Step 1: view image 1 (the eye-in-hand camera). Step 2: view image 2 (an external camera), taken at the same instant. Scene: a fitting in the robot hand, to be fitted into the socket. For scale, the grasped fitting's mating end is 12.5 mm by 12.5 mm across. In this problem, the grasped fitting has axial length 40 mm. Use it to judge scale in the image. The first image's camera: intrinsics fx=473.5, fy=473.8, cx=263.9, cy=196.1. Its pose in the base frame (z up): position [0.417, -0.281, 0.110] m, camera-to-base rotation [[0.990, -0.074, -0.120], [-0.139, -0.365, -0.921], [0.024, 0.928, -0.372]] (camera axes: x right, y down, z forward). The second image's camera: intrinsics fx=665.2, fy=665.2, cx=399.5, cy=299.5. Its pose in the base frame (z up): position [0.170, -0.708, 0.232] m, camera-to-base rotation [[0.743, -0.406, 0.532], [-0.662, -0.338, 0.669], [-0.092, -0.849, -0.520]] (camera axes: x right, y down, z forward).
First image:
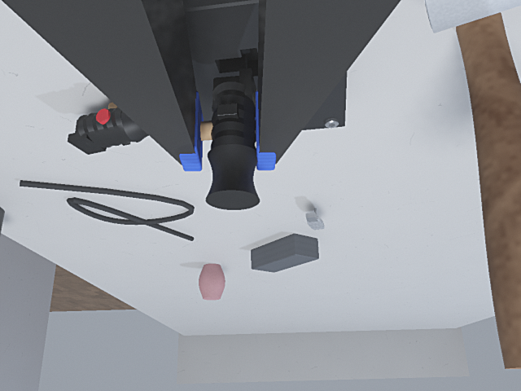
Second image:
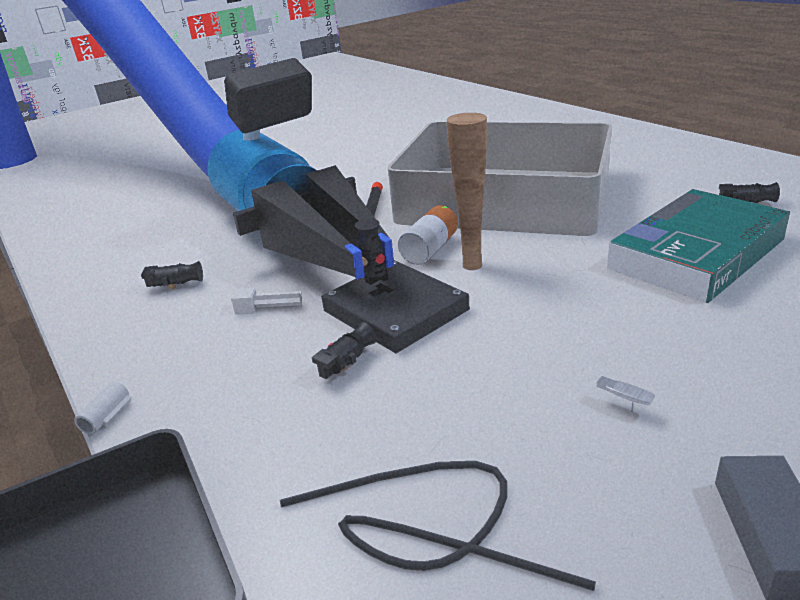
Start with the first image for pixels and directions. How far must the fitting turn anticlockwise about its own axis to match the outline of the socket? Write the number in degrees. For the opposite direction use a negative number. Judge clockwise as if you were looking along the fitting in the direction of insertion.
1
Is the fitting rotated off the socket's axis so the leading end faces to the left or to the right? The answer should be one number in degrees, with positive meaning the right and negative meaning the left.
1
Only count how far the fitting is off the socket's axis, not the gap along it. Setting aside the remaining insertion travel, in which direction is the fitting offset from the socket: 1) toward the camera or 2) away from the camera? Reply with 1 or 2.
1
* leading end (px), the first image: x=234, y=80
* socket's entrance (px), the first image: x=238, y=64
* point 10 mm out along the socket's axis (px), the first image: x=238, y=90
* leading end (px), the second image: x=375, y=280
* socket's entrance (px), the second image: x=379, y=290
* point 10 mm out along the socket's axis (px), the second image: x=377, y=277
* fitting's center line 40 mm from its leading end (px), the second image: x=367, y=224
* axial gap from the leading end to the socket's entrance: 7.7 mm
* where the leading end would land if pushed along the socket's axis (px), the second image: x=376, y=290
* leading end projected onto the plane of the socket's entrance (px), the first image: x=234, y=60
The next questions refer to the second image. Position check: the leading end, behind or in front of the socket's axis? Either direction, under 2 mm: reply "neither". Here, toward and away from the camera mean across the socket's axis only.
neither
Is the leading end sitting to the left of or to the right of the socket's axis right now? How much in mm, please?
left, 1.9 mm
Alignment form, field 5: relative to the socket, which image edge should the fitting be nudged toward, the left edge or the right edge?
Right edge
